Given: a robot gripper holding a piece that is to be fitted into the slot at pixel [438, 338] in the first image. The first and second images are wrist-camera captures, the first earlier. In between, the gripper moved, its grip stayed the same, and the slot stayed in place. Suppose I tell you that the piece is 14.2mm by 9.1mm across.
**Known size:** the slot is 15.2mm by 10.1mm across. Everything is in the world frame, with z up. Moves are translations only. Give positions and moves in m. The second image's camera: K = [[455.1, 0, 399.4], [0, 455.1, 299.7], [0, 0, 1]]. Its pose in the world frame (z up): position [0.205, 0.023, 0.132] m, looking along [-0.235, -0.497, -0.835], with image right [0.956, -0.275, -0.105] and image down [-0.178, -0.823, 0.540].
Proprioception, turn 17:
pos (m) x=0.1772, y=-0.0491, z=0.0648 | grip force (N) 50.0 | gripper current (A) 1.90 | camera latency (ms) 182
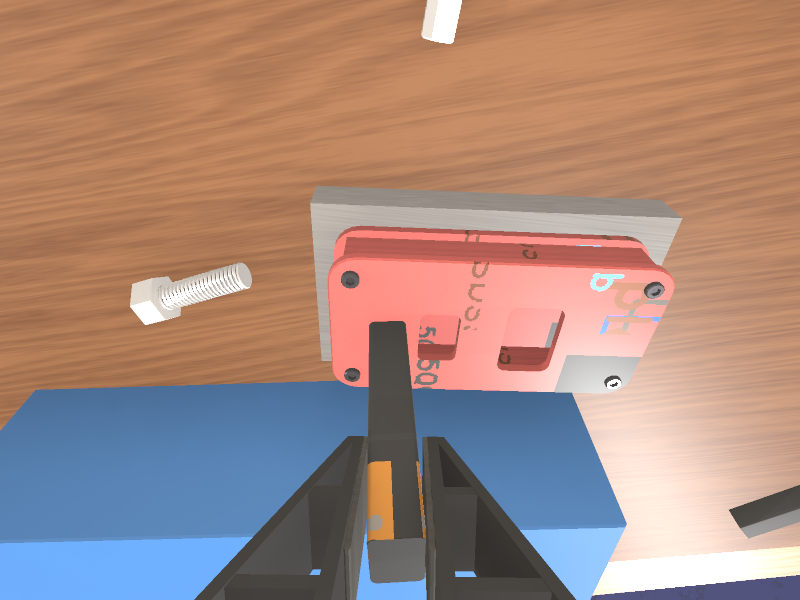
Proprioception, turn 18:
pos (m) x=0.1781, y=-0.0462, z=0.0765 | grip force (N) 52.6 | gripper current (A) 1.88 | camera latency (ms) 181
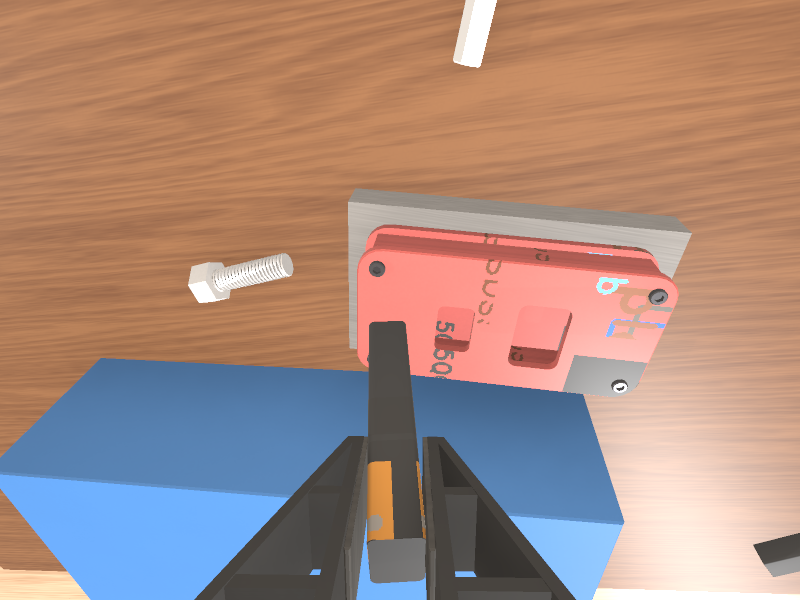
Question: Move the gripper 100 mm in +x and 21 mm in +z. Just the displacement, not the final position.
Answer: x=0.1000, y=0.0000, z=0.0210
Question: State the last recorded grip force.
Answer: 52.6 N
